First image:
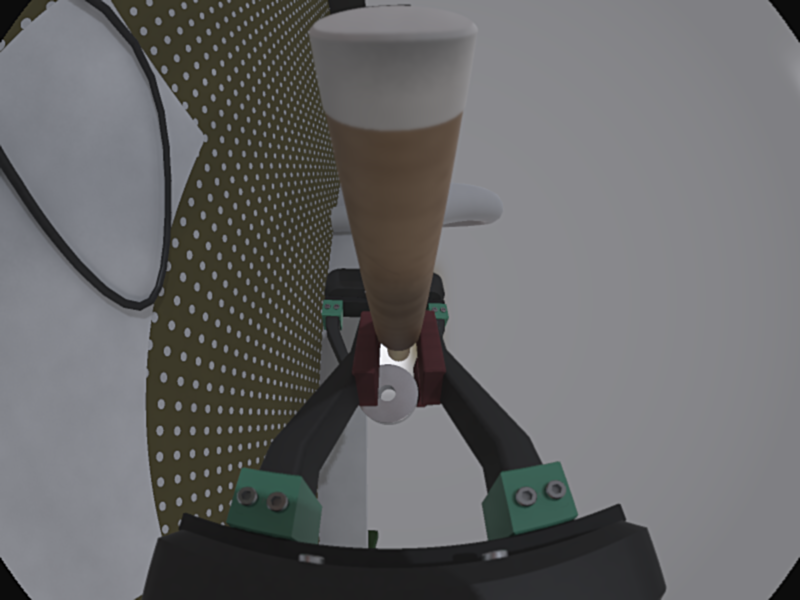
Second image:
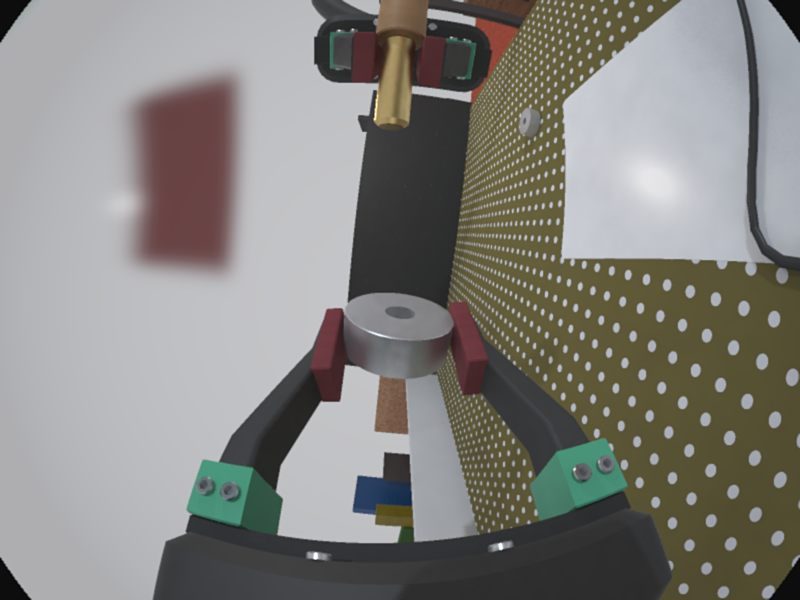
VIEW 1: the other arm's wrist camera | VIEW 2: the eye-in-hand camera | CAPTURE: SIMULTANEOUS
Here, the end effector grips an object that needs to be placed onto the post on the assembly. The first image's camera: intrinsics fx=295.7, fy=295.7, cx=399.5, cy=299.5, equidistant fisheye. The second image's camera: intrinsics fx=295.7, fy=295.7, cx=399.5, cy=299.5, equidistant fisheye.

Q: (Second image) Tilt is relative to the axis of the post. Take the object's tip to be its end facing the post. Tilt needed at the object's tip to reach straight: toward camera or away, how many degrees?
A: Away, 5.3°
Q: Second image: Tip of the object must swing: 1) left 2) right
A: 1
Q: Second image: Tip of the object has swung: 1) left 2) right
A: 2
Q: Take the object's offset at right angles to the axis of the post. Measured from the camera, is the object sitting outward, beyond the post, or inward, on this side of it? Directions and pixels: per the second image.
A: Outward
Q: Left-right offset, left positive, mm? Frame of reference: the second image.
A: -8.9 mm
